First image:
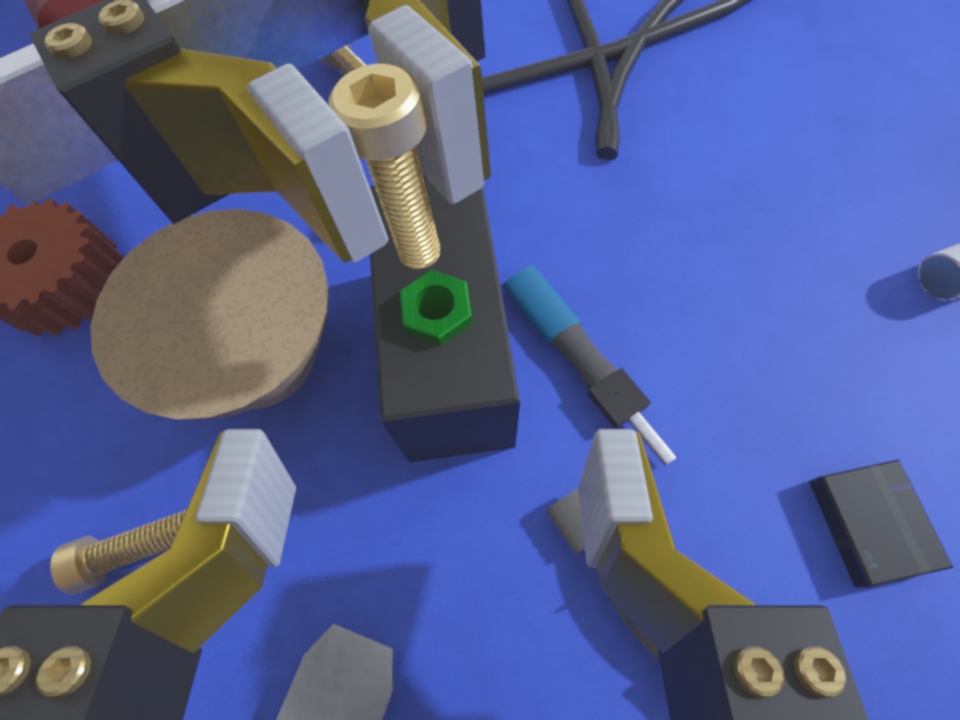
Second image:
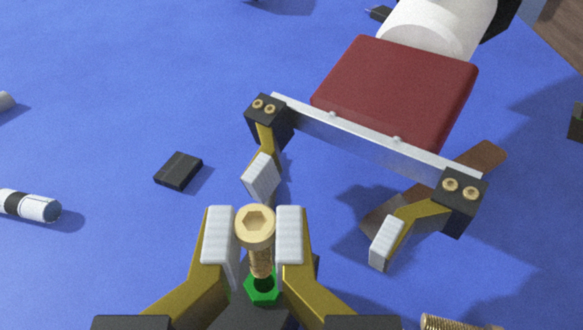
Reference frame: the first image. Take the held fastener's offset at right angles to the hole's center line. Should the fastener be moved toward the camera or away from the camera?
toward the camera

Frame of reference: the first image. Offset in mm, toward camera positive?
-1.9 mm

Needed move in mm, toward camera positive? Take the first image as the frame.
1.9 mm

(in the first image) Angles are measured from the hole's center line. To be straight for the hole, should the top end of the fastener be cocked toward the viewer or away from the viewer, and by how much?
Toward the viewer, 5°

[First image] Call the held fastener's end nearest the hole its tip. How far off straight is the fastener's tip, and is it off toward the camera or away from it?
5°, toward the camera

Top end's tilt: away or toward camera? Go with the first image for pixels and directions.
away

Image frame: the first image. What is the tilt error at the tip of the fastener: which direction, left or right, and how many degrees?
Right, 2°

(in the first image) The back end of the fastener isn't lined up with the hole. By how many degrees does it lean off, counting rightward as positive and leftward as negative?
-2°

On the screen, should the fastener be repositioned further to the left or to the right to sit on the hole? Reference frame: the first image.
It should be repositioned further to the right.

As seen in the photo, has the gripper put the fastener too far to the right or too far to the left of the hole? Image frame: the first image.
It has put it too far to the left.
